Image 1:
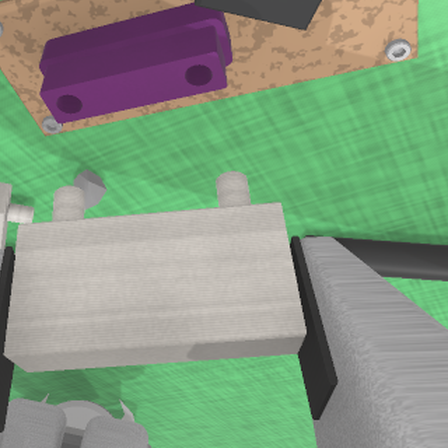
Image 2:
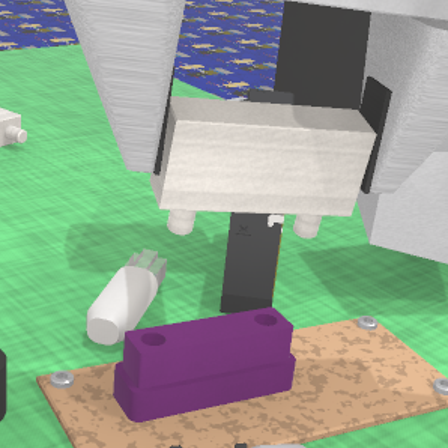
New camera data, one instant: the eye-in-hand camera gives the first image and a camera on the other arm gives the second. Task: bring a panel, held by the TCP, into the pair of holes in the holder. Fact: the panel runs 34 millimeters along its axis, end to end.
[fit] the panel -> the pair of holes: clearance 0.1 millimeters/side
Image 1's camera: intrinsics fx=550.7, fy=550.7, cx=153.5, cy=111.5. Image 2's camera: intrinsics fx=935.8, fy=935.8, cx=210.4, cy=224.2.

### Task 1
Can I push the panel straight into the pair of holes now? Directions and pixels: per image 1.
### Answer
Not yet. Swing the panel's back end 5° left and 9° towards the camera, pivoting on its leading end. Turn it 12° counterclockwise, as seen from its back end. Shift the panel 5.5 mm left. Then slide it straight in.

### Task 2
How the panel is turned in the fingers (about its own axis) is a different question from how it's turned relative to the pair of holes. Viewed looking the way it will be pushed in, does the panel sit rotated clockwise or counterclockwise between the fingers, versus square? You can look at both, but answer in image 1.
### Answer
counterclockwise

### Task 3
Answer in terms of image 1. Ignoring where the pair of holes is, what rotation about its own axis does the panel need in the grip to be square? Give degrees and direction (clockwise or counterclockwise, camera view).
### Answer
5° clockwise

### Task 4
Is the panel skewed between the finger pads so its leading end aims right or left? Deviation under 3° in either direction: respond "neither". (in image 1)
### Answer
neither
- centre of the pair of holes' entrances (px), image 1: (132, 90)
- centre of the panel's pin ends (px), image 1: (149, 184)
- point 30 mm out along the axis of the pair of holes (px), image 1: (123, 186)
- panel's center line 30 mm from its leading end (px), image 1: (155, 334)
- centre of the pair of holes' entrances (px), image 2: (211, 329)
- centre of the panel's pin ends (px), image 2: (243, 231)
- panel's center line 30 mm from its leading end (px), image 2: (269, 127)
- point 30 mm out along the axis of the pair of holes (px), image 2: (222, 227)
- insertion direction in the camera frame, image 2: [-0.09, 0.91, 0.40]
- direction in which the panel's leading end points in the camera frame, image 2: [-0.19, 0.83, 0.53]
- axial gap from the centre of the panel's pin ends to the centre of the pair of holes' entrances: 29.2 mm
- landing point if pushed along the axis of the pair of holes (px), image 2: (231, 329)
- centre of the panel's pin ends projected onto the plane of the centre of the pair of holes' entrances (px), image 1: (154, 91)
